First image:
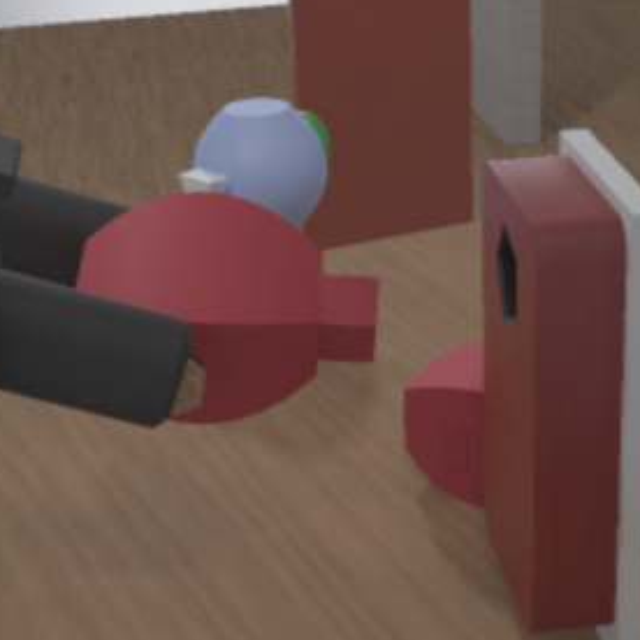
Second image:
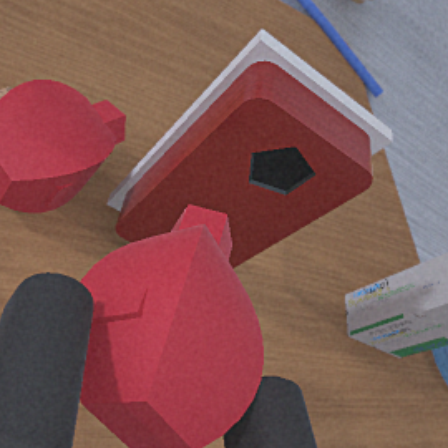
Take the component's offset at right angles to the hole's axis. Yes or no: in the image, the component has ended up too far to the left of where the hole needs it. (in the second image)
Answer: Yes
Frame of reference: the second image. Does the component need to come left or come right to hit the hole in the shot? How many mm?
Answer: Right, 16.7 mm
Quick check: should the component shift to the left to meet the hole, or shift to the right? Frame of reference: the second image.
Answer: It should shift to the right.
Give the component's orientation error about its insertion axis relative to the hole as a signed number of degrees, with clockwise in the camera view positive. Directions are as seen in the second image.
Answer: 25°
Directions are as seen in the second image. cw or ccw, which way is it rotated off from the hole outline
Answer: cw
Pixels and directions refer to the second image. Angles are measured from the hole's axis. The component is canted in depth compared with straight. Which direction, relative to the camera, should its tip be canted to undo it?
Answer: Toward the camera
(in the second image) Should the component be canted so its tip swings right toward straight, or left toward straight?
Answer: Left
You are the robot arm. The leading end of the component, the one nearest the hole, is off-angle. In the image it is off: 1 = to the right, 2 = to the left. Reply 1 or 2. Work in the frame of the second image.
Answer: 1
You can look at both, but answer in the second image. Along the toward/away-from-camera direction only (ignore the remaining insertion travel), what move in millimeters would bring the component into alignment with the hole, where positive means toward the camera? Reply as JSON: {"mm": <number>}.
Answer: {"mm": 1.7}
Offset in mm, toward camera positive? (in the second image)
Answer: -1.7 mm
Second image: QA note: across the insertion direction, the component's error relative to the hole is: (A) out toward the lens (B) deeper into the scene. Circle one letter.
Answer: B
